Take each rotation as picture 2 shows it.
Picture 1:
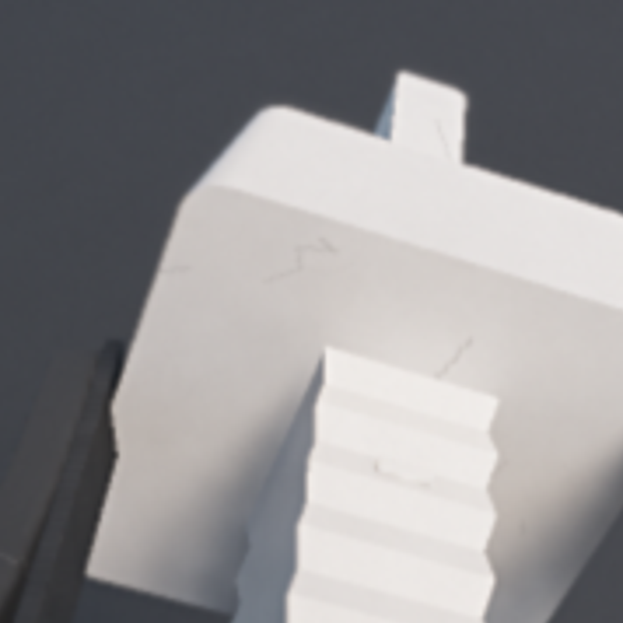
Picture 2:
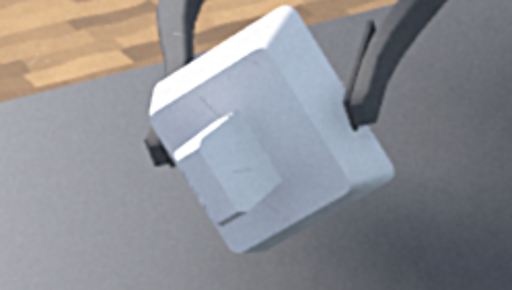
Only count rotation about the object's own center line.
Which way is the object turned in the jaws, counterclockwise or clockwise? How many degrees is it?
19 degrees counterclockwise
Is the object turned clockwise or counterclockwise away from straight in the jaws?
counterclockwise
